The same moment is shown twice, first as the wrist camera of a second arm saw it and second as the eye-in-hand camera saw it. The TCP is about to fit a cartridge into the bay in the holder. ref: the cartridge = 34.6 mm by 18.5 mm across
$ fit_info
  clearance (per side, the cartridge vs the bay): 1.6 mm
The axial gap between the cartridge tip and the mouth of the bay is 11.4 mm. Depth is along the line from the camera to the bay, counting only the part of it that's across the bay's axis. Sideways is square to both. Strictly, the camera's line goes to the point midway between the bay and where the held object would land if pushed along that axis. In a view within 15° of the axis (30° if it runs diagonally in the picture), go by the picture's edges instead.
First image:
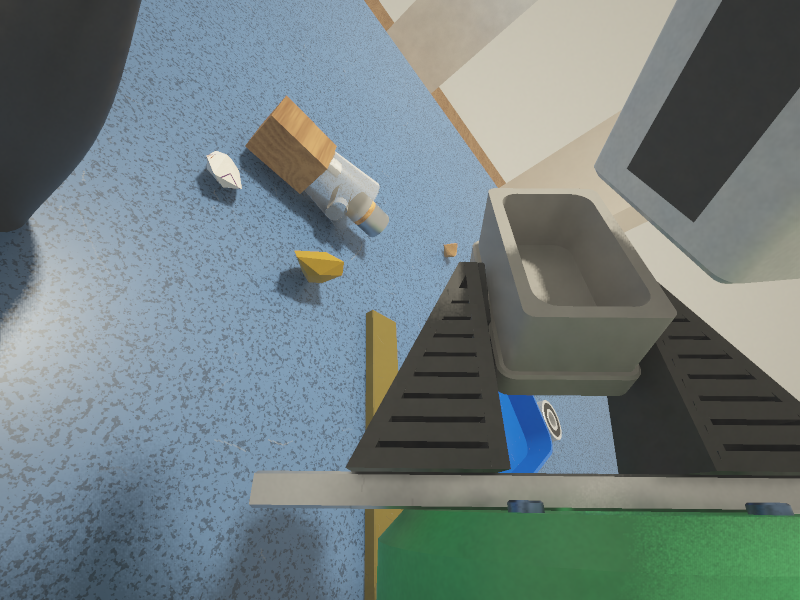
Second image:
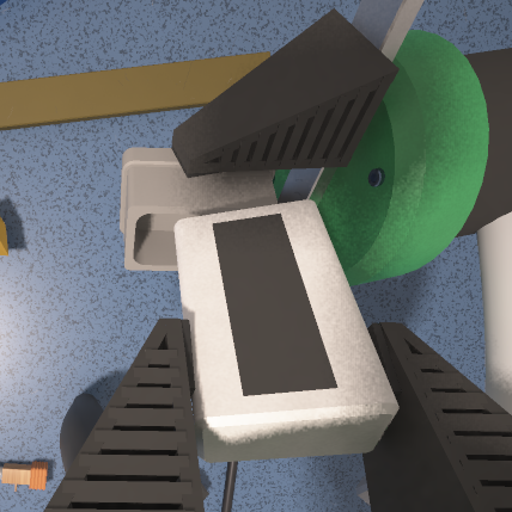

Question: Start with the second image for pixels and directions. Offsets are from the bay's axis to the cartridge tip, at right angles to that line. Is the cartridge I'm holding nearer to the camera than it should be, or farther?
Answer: It's nearer than it should be.
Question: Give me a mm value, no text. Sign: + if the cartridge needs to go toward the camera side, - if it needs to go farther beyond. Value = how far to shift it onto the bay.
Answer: -11.0
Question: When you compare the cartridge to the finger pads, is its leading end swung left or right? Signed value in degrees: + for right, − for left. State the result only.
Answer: 0.5
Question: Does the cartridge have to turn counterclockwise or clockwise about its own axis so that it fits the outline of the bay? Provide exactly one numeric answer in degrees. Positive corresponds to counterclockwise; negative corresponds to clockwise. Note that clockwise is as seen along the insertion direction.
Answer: -12.6
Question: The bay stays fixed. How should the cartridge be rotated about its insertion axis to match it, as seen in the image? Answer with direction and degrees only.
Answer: clockwise 12.6 degrees
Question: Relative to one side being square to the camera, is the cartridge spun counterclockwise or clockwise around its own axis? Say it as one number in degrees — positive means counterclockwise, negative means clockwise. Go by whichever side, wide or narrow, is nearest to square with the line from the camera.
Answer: -11.4
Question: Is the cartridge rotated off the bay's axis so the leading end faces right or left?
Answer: Left
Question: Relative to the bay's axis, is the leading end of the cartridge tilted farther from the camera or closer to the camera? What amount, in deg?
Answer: 6.0° farther
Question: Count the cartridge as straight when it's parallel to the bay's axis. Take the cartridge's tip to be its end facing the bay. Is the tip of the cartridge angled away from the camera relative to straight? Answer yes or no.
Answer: yes
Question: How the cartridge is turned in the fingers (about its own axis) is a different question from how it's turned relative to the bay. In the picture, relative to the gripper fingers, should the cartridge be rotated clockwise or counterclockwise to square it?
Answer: It should be rotated clockwise.
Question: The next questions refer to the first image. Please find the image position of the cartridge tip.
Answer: [684, 218]
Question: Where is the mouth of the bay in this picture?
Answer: [566, 241]
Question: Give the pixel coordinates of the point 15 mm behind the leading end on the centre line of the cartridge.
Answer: [749, 131]
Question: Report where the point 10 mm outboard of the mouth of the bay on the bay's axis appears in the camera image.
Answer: [582, 198]
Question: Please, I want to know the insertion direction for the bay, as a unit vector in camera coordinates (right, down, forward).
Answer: [0.00, 0.70, 0.72]
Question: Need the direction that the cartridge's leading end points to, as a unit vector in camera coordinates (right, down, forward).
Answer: [-0.11, 0.69, 0.71]
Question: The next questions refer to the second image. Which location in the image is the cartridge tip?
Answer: [241, 235]
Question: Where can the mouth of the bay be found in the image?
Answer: [196, 242]
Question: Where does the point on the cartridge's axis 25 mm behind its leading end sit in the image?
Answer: [258, 305]
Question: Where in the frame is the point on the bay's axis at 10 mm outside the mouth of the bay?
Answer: [199, 267]
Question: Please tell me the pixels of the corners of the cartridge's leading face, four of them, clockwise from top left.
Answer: [178, 220], [309, 200], [301, 249], [183, 266]
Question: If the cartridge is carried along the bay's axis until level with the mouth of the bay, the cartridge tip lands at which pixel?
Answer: [236, 205]
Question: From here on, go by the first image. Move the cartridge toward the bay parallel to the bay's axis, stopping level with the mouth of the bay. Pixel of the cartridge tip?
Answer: [652, 268]
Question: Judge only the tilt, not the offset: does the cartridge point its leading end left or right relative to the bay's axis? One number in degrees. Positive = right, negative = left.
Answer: -4.9
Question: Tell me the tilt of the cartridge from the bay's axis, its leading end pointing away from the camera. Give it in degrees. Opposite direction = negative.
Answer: -3.8
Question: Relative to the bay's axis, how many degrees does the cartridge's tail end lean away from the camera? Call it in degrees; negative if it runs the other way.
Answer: 3.8
